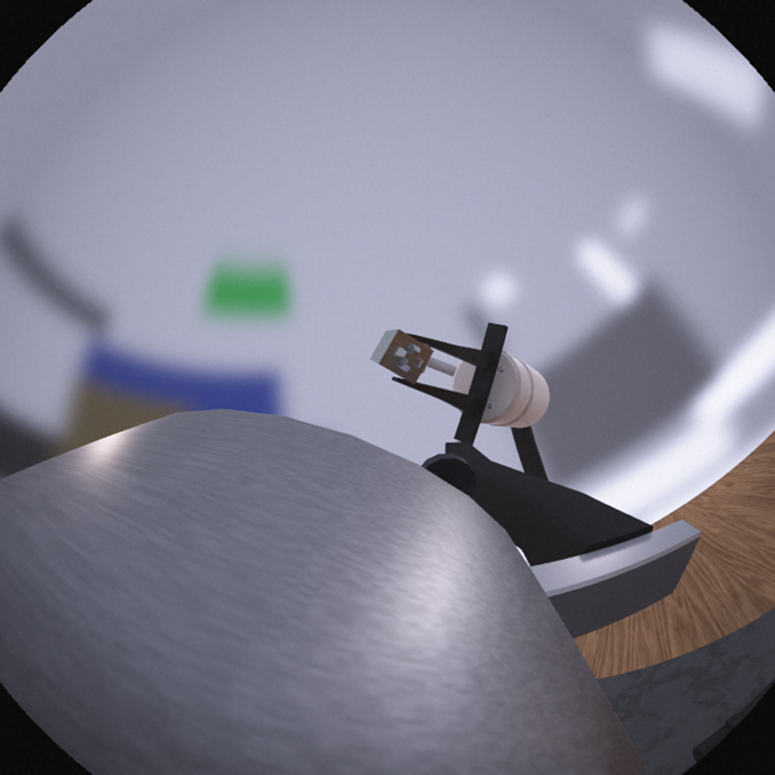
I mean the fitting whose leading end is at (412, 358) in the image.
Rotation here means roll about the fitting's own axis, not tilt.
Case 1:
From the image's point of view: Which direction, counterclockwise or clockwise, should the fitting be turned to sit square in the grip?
counterclockwise
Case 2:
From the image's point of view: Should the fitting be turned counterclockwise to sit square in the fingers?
yes
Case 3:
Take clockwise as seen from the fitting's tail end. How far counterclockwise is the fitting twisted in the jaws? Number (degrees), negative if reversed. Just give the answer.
14
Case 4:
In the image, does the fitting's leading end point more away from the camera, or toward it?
toward
